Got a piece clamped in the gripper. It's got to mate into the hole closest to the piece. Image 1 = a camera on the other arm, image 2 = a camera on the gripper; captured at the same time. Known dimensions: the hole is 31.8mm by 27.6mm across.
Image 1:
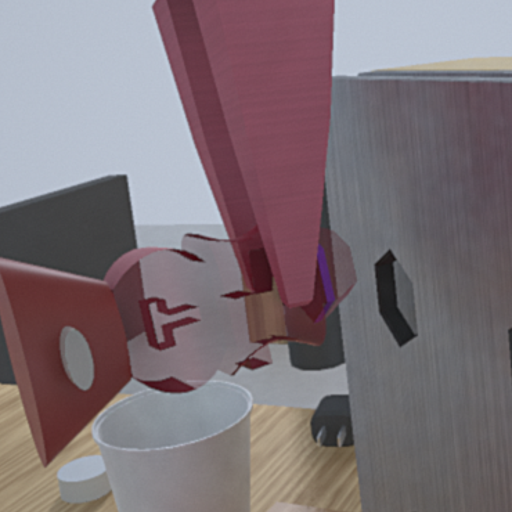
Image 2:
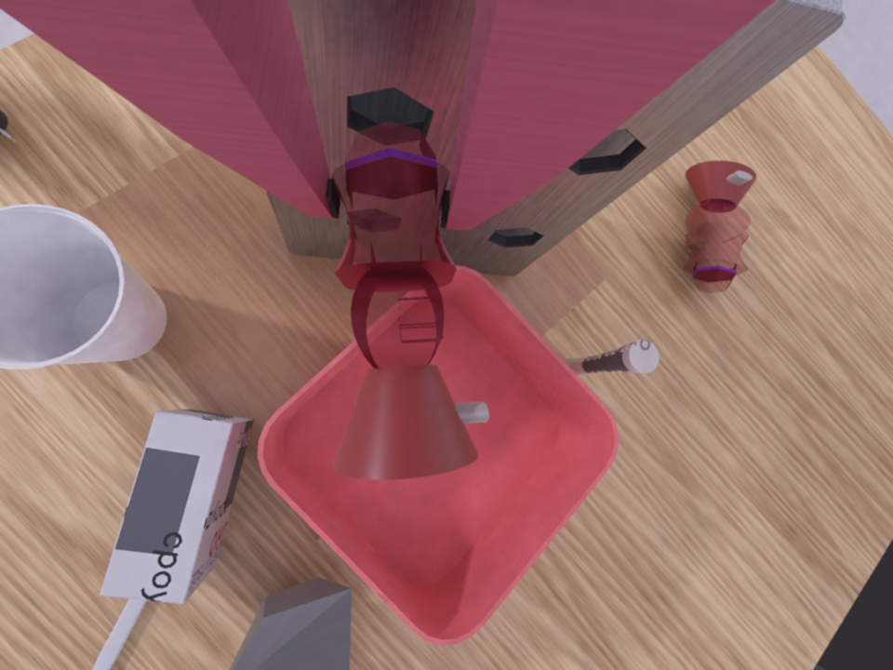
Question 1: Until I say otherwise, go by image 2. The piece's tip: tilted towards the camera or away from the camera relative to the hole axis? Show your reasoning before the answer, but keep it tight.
If it were straight, the piece would be seen about 58° from end-on
It's seen about 61° from end-on
Its back end leans 61 - 58 = 3° away from the camera, so its tip points towards the camera
So: towards
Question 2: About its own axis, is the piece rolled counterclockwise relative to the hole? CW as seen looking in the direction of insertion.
yes
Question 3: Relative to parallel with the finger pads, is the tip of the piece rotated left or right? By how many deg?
8° left
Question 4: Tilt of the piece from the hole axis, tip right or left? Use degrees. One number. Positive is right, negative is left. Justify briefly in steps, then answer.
Tip at [390, 139]
50 mm back along its center line: [398, 294]
If it were straight, that would be at [381, 292]
The difference has a component of 17.6 px right
At about 3.32 px/mm, that's 17.6 / 3.32 = 5.3 mm
Its back end leans asin(5.3 / 50) = 6° that way, so its tip points left
So: -6
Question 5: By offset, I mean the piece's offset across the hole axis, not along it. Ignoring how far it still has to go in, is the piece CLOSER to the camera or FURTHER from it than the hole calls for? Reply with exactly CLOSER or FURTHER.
CLOSER
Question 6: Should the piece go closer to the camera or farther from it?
Farther
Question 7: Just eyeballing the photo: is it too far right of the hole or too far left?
It's too far right.
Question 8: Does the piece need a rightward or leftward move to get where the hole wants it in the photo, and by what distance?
Leftward, 0.9 mm
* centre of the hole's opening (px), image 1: [395, 298]
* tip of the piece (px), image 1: [340, 262]
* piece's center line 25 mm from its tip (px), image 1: [269, 284]
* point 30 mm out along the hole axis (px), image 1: [309, 318]
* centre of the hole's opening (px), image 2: [389, 119]
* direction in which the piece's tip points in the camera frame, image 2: [-0.06, -0.99, 0.09]
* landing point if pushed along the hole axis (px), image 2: [393, 89]
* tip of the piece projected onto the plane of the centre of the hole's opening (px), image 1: [390, 252]
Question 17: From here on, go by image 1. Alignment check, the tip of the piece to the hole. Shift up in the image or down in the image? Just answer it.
down
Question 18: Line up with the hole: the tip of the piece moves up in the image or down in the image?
down
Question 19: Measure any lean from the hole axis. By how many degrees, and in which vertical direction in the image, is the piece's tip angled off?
5° up
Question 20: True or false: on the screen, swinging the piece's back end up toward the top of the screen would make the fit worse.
False
